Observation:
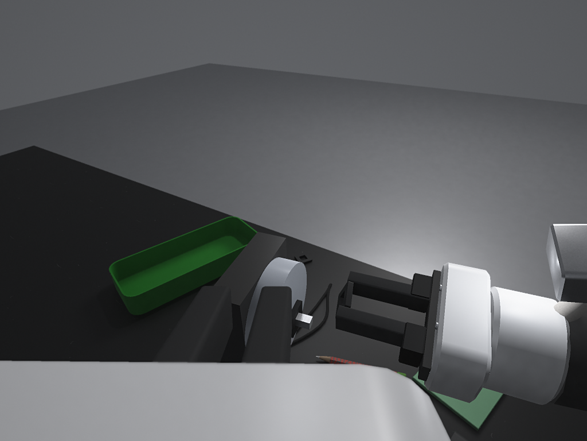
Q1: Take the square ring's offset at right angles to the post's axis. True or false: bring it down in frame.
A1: True

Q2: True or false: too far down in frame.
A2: False

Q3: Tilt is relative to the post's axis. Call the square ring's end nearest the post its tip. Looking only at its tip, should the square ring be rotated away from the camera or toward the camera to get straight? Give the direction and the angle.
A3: Away from the camera, 21°

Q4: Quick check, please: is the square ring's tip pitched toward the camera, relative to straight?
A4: Yes

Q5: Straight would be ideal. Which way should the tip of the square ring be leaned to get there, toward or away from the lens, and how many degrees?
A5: Away from the lens, 21°

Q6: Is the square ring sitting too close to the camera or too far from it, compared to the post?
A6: Too close
